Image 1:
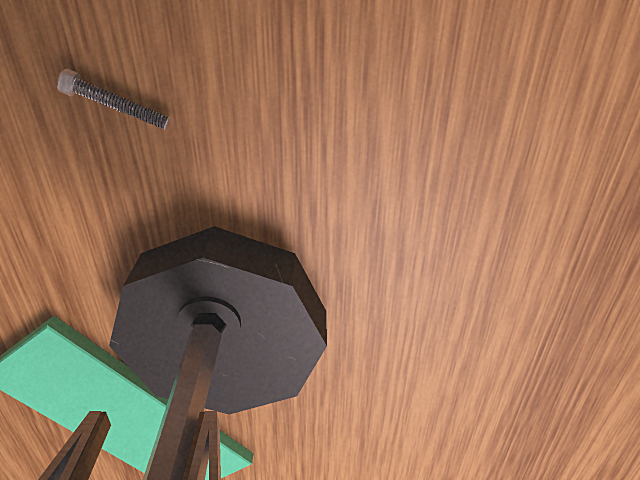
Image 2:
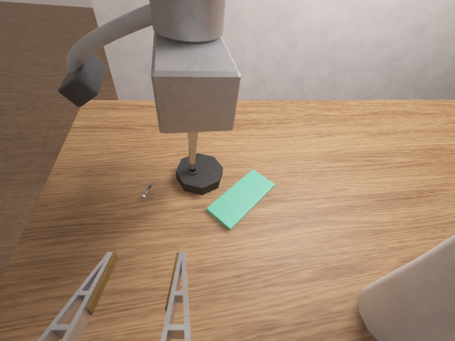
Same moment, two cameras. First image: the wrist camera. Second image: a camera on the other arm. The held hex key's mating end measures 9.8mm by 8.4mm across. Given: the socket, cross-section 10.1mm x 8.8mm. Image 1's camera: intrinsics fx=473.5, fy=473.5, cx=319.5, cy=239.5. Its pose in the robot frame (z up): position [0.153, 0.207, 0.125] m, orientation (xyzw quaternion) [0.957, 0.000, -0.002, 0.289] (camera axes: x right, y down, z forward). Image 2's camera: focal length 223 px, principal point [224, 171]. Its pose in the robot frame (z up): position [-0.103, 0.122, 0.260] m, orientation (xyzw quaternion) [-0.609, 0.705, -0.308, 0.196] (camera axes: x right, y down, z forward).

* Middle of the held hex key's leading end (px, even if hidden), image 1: [205, 333]
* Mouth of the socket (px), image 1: [208, 324]
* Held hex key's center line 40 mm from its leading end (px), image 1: [170, 458]
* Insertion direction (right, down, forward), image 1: [0.00, -0.55, 0.83]
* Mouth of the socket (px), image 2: [192, 169]
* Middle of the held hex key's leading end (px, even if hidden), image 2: [192, 167]
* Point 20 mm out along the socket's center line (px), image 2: [192, 159]
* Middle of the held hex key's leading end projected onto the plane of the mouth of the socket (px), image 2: [192, 169]
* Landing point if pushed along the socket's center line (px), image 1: [208, 324]
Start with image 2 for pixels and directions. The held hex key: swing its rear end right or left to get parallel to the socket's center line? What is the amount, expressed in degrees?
Right, 0.4°
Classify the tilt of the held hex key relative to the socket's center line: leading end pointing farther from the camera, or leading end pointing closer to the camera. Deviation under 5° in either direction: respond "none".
none
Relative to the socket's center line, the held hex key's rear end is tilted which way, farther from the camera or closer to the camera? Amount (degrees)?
Farther, 0.2°
